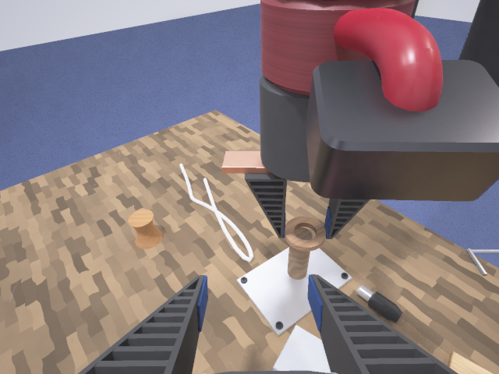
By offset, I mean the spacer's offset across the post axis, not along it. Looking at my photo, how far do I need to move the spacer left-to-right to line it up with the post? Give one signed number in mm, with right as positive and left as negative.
-2.8 mm
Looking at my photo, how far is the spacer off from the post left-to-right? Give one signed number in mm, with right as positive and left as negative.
+2.8 mm
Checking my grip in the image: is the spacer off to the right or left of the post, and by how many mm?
Right, 2.8 mm
